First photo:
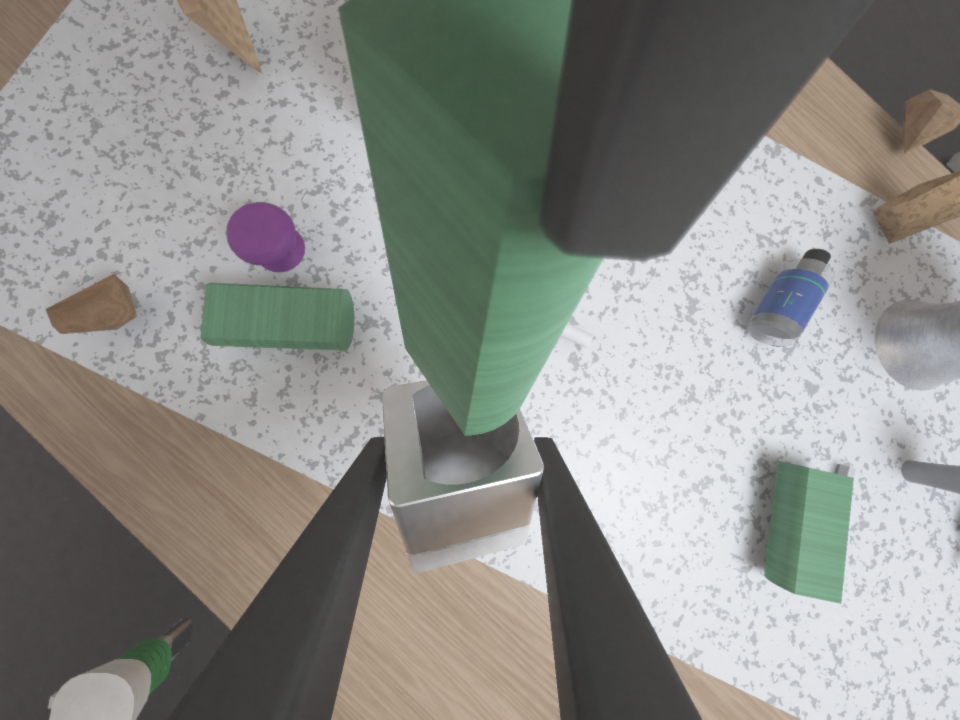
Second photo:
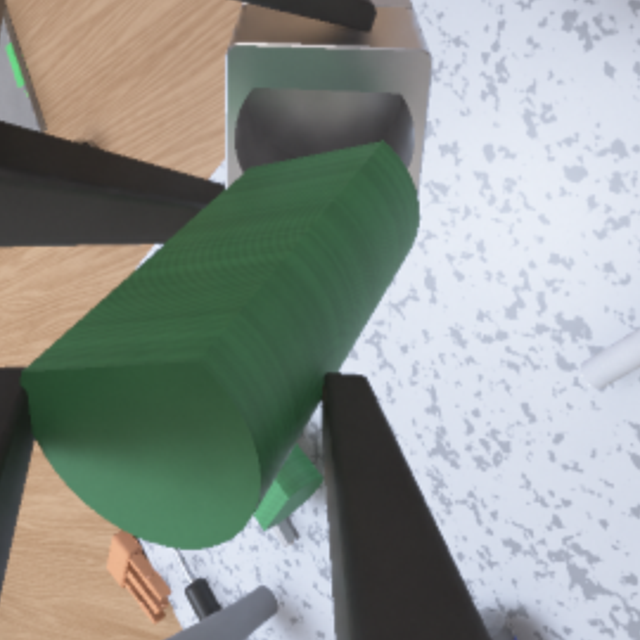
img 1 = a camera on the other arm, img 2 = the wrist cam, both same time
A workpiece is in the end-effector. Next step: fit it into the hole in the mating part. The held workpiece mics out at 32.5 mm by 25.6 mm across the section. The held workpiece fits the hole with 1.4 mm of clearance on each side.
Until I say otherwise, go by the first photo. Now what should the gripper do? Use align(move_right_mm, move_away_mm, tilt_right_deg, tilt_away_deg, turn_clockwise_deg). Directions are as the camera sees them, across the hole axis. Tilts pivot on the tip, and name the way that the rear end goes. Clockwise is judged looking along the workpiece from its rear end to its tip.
align(-3.1, -1.8, -3, 20, 23)
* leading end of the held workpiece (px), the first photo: [465, 370]
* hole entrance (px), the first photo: [455, 425]
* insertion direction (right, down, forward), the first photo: [-0.01, 0.74, 0.67]
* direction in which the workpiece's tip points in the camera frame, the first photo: [-0.10, 0.47, 0.88]
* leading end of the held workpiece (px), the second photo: [329, 202]
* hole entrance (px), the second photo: [323, 141]
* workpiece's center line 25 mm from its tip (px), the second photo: [273, 269]
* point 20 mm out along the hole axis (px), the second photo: [323, 186]
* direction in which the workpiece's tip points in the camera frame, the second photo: [0.45, -0.36, 0.82]
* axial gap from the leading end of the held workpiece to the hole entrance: 19 mm
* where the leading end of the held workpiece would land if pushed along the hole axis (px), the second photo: [329, 157]
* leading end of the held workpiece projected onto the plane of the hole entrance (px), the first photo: [466, 419]
